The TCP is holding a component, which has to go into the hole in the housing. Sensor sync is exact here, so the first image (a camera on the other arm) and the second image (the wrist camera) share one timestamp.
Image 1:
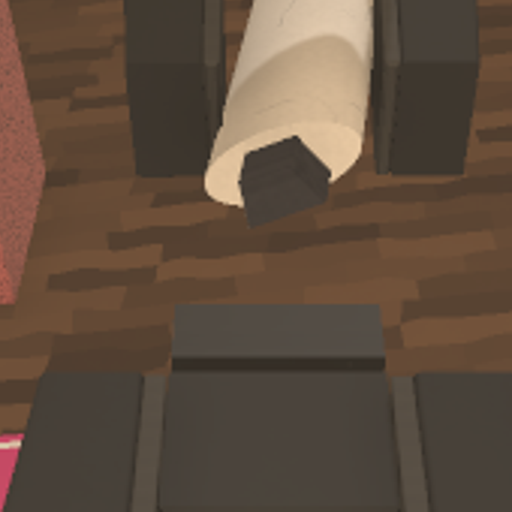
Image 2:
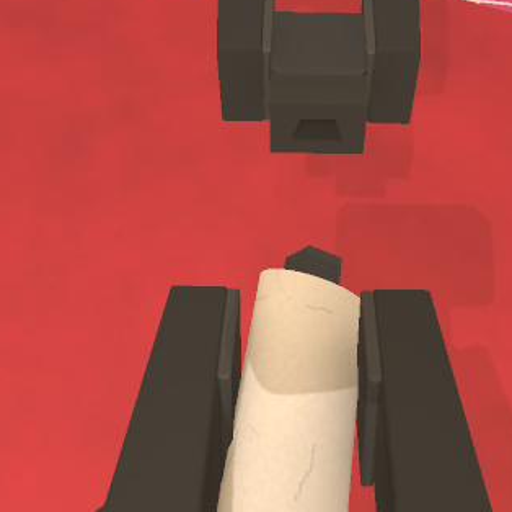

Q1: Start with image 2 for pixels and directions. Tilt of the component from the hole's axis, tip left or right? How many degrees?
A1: Right, 7°
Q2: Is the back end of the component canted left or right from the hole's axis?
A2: Left
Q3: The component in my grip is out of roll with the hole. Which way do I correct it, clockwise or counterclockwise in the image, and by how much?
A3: Counterclockwise, by 26°.
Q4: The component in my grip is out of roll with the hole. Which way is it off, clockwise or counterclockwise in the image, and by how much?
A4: Clockwise, by 26°.
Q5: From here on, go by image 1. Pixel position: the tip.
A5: (275, 196)
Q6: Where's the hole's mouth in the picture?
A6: (277, 367)
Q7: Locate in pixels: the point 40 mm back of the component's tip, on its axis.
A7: (313, 7)
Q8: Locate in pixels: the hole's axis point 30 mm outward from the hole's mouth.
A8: (275, 170)
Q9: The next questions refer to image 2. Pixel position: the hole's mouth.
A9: (317, 129)
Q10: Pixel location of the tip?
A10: (318, 258)
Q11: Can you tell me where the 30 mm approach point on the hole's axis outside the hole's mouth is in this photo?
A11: (318, 287)
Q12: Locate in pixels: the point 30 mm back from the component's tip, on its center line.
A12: (290, 461)
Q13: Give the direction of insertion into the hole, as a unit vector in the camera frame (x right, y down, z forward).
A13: [0.01, -0.75, 0.67]
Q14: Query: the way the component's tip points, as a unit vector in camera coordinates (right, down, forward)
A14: [0.13, -0.73, 0.67]
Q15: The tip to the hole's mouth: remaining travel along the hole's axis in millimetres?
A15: 25 mm
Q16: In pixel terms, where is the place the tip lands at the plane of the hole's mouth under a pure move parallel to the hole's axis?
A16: (317, 129)
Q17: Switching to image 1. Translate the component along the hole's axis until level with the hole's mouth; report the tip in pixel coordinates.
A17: (277, 366)
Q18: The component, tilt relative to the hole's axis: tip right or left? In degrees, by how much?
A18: Left, 7°
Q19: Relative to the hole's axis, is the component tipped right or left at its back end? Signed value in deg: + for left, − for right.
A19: -7
